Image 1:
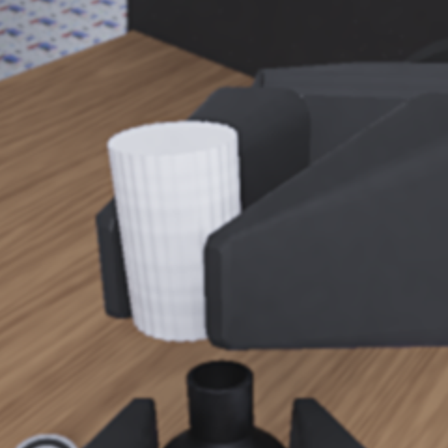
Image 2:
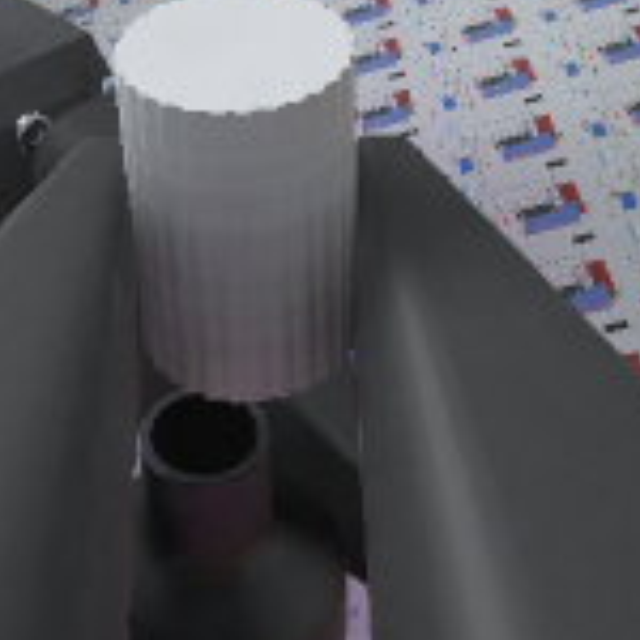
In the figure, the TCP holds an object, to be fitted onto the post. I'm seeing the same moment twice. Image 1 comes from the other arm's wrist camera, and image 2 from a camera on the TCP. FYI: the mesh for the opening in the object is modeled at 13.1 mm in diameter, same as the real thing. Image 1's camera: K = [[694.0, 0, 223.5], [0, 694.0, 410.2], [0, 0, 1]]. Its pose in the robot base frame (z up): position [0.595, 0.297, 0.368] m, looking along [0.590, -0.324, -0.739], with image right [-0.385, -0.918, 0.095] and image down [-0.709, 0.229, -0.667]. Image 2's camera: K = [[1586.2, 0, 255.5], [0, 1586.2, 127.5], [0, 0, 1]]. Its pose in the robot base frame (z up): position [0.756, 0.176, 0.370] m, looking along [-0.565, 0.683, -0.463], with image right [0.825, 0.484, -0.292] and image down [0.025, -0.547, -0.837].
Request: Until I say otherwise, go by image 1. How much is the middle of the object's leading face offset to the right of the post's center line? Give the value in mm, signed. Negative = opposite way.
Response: -4.8

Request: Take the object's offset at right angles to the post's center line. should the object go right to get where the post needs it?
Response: yes

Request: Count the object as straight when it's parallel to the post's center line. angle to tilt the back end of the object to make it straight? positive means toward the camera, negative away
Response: -4.1°

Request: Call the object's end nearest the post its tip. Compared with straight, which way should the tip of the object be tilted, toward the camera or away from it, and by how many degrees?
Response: Toward the camera, 4.1°

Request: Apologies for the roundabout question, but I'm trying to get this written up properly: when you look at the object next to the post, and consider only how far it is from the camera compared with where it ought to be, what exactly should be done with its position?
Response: Move it closer to the camera

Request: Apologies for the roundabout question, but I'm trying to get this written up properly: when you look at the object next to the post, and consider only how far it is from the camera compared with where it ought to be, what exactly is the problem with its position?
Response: It's too far from the camera
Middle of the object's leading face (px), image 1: (189, 313)
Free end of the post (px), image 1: (219, 374)
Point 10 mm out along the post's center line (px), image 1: (217, 322)
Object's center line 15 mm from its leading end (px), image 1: (180, 227)
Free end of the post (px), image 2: (204, 432)
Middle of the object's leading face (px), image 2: (251, 327)
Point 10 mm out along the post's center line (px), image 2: (199, 356)
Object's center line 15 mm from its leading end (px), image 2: (242, 188)
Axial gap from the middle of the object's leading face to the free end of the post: 11.3 mm
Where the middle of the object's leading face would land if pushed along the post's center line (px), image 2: (253, 414)
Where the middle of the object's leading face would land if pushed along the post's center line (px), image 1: (192, 372)

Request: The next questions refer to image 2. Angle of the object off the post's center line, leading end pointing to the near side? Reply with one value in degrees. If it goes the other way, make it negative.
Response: +4.2

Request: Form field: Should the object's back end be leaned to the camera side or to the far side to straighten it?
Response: The back end should be leaned 4.2° to the camera side.
